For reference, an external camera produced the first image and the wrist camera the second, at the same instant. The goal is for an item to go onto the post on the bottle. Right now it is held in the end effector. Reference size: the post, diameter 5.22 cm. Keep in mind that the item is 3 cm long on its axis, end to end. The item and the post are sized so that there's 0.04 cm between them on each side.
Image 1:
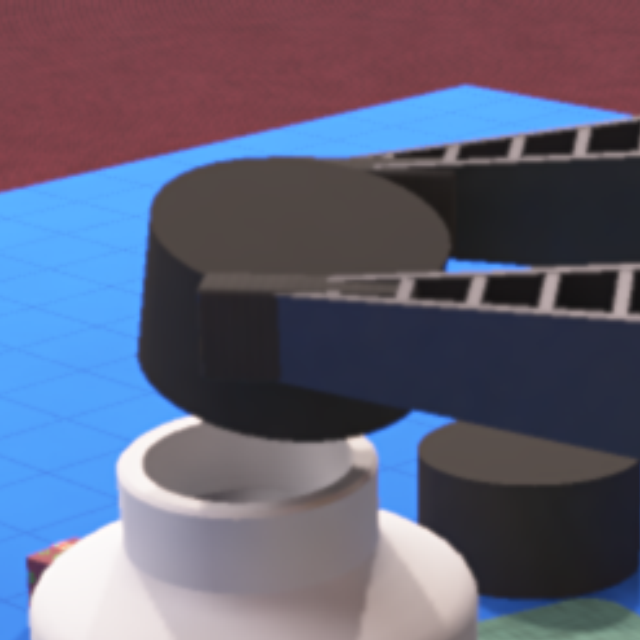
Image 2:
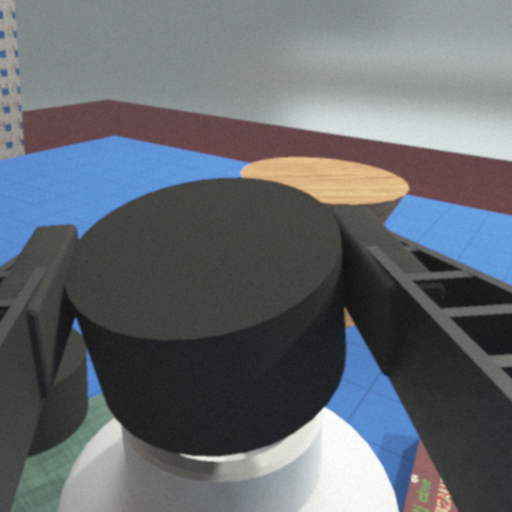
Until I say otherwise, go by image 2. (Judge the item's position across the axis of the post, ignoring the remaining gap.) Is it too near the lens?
Yes
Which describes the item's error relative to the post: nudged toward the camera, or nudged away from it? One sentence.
It's nudged toward the camera.
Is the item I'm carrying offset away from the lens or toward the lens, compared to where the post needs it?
It's offset toward the lens.
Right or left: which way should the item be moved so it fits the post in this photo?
left
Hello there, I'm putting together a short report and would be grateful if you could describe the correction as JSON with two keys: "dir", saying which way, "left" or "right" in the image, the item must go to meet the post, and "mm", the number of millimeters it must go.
{"dir": "left", "mm": 0.6}
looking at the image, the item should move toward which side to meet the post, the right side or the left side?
the left side
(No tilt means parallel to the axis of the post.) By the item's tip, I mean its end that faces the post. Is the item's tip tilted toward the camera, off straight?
No.
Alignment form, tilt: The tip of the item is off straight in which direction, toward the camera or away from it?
The tip is off straight by 10° away from the camera.
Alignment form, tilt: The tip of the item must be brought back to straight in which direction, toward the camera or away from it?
The tip must be brought back 10° toward the camera.
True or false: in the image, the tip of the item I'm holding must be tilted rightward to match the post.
False
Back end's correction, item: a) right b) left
a
